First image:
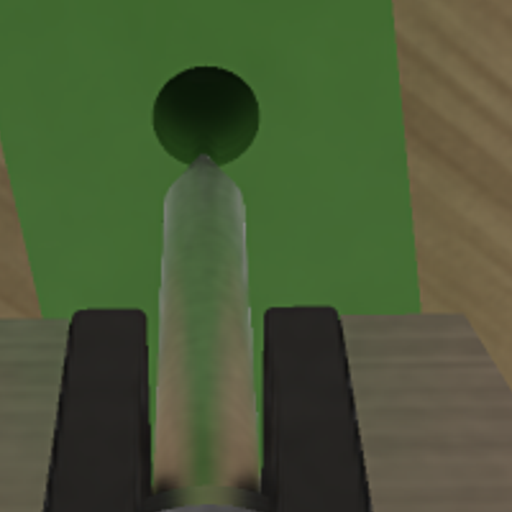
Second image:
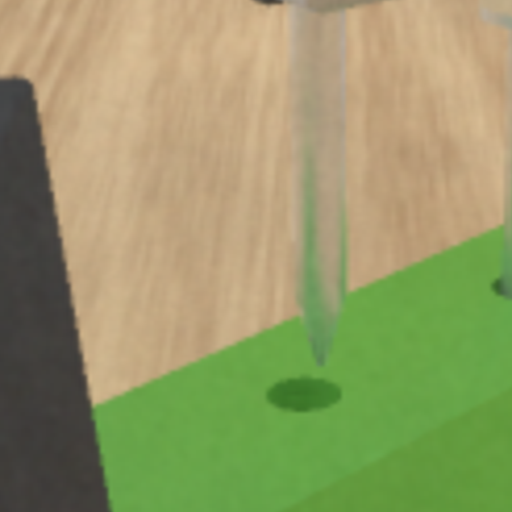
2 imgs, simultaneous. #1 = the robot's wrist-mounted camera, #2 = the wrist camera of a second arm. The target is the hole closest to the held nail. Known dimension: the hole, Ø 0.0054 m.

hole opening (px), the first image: [206, 117]
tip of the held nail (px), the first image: [203, 159]
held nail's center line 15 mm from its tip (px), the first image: [204, 301]
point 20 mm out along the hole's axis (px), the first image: [208, 306]
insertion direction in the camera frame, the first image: [0.01, -0.54, 0.84]
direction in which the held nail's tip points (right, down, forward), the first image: [0.01, -0.54, 0.84]
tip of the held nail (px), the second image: [321, 365]
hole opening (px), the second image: [304, 394]
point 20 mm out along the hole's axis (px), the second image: [299, 128]
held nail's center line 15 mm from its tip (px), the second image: [318, 167]
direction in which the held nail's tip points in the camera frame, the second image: [-0.04, 0.93, 0.37]
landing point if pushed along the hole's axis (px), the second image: [321, 388]
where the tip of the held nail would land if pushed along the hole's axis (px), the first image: [203, 145]
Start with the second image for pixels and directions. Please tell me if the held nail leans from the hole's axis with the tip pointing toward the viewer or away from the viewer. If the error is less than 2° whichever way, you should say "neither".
neither
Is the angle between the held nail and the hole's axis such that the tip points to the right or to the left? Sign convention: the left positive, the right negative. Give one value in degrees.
0
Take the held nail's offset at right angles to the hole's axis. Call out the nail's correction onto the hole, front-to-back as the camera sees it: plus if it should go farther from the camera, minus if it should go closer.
-1 mm
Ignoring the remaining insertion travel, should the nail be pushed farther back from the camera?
No.
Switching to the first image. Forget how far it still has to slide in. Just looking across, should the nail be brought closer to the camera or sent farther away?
closer
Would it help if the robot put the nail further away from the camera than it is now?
No
